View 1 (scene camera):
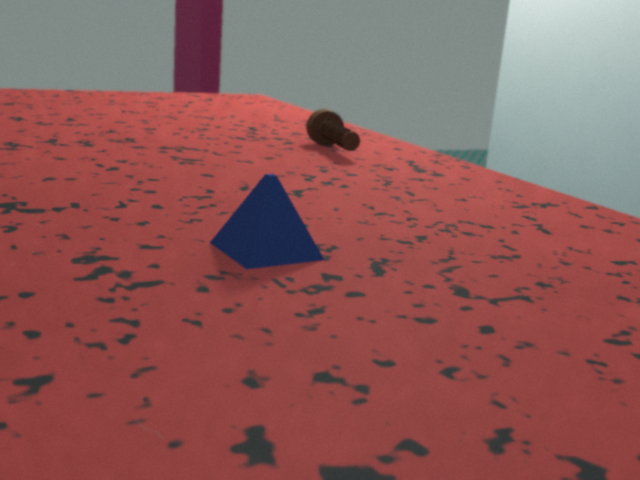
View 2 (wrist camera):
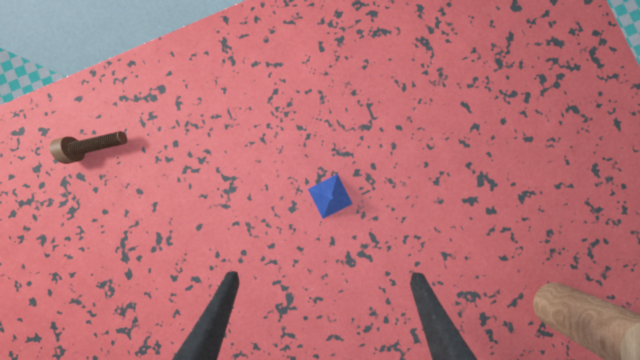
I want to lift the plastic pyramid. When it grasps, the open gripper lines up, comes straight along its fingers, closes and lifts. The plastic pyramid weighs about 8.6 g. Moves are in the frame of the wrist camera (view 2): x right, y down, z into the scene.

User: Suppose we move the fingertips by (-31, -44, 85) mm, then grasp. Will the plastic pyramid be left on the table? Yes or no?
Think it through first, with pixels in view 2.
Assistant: Open fingertips: (231, 188) and (339, 188)
Their height above the table: 18 mm
Way in: clear.
The fingers overlap it by 13 mm from their tips.
They meet a corner or a slope.
That's too steep for friction to hold.
Answer: Yes
